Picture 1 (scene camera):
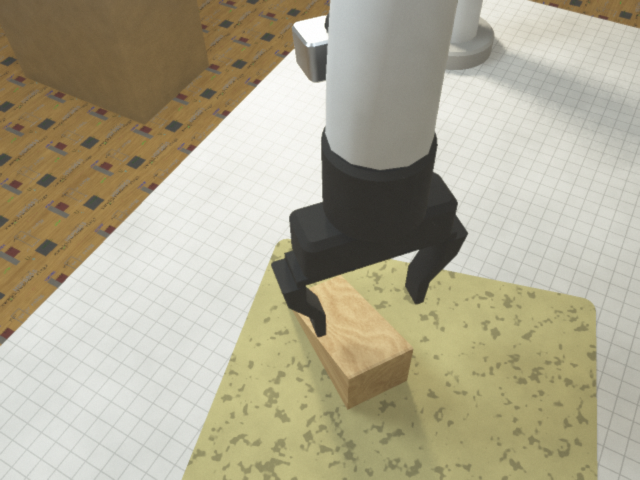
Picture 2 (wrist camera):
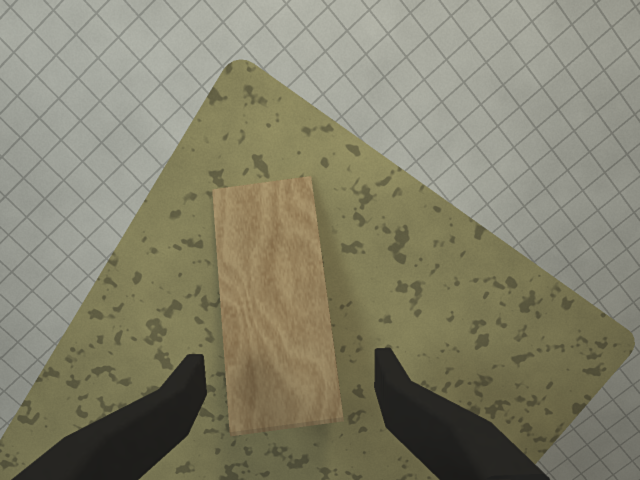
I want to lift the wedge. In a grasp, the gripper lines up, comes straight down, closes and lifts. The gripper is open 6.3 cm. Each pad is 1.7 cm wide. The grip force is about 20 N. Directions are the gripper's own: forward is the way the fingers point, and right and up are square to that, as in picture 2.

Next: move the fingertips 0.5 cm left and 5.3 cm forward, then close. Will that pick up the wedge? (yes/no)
yes

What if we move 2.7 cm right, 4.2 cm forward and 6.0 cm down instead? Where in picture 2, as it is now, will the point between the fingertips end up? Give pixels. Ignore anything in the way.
[351, 436]

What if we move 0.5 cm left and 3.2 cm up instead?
[272, 290]

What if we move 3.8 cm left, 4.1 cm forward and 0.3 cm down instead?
[214, 336]

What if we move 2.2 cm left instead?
[231, 374]

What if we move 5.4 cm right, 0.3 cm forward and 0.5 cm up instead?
[432, 352]

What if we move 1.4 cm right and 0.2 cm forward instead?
[328, 368]

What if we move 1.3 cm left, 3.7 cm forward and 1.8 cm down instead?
[269, 369]
